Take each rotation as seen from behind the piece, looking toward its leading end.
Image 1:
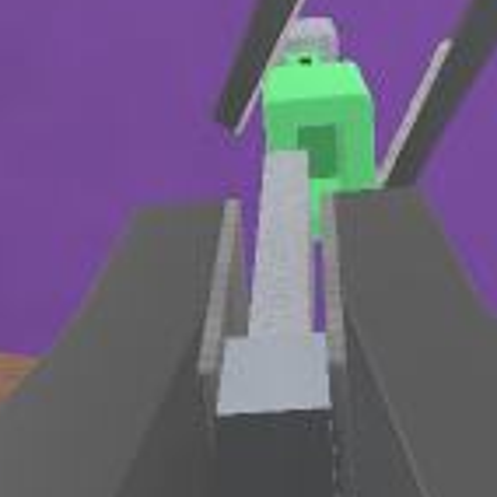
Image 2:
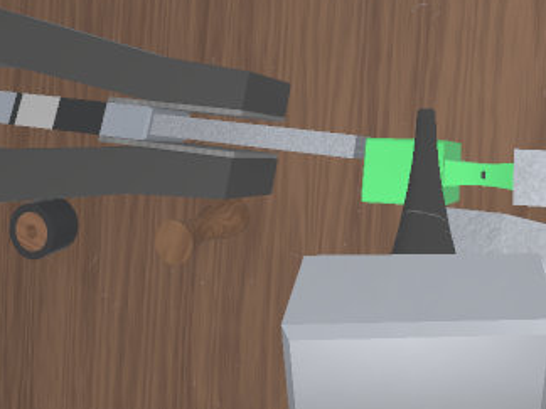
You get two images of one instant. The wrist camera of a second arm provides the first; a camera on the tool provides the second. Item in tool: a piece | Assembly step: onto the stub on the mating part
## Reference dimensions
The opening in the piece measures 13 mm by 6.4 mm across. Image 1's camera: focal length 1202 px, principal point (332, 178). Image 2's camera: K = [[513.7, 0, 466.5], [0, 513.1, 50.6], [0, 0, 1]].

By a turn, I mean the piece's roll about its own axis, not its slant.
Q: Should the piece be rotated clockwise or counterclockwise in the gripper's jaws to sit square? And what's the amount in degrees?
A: counterclockwise, 30 deg
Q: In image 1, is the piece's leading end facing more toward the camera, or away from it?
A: toward
